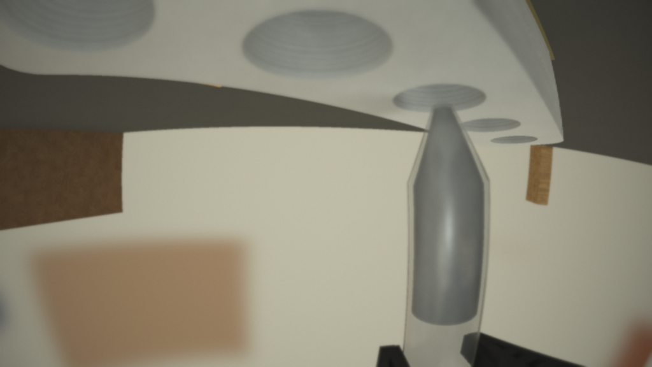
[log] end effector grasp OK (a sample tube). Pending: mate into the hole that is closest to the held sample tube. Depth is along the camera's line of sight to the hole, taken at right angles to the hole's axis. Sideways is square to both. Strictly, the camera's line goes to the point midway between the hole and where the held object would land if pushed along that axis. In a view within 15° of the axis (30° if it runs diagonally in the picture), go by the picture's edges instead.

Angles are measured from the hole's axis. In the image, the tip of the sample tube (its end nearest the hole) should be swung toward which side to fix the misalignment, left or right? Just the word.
right
